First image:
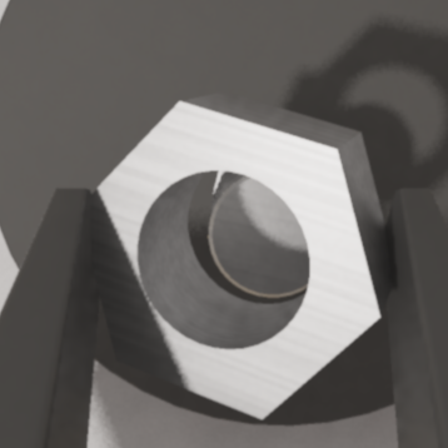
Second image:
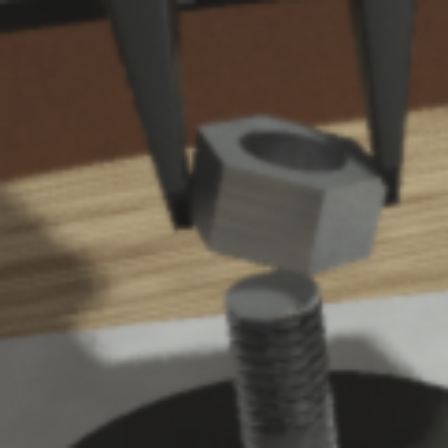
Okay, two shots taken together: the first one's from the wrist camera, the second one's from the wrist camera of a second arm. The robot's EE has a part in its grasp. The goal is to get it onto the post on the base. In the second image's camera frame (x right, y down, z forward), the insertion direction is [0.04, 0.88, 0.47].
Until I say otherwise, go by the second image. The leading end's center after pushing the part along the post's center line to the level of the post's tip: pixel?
(283, 299)
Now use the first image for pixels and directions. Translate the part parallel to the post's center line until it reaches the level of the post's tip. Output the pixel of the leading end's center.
(259, 207)
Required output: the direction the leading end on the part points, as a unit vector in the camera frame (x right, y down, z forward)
[0.29, -0.08, 0.95]
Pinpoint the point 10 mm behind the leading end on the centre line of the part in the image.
(239, 245)
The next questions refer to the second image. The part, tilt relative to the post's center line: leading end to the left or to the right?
Left
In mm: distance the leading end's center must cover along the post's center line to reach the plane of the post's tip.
14.1 mm
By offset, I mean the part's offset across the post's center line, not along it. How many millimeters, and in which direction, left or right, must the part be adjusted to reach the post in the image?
2.1 mm, left
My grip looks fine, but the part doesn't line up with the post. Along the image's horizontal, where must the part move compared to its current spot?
To the left of it.
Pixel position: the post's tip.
(271, 291)
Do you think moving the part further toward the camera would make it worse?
Yes
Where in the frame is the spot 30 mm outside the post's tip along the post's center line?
(255, 149)
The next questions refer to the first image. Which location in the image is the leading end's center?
(261, 227)
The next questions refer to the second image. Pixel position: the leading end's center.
(275, 234)
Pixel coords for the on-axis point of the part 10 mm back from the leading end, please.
(285, 185)
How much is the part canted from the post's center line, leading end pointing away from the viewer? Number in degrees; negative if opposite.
-1
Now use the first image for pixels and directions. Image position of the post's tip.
(273, 234)
